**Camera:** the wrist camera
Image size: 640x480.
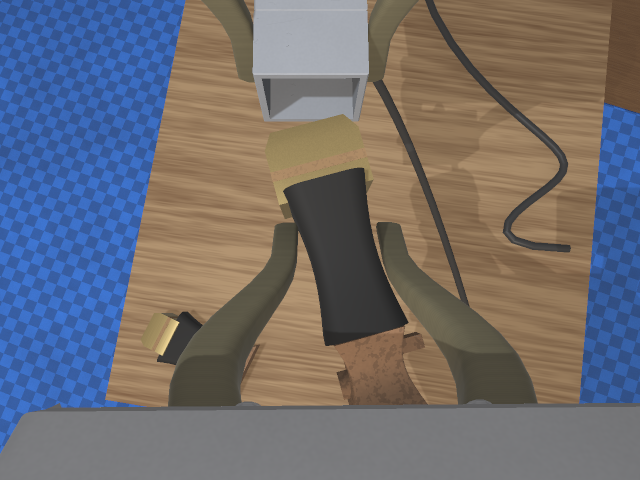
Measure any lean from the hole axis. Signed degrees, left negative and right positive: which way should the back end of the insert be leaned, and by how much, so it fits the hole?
-15°
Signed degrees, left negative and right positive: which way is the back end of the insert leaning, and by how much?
+15°
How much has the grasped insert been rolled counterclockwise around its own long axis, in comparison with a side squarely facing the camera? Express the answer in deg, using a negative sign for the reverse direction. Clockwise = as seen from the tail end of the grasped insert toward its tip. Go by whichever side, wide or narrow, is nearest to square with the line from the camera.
-4
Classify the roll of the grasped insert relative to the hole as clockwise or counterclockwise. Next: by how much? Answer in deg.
counterclockwise, 1°
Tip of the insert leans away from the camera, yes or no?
No
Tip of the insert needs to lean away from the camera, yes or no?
Yes
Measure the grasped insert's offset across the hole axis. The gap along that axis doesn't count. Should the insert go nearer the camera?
Yes
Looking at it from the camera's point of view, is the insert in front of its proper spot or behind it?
behind
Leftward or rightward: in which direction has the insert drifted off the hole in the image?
Leftward
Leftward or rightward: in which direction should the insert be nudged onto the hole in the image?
Rightward
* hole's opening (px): x=311, y=100
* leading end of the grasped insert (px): x=307, y=135
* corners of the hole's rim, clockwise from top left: x=261, y=78, x=360, y=78, x=352, y=119, x=270, y=119
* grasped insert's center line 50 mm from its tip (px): x=351, y=294
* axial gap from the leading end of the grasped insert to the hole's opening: 1.02 cm
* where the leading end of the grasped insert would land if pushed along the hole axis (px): x=307, y=103
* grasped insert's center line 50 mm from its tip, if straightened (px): x=307, y=299
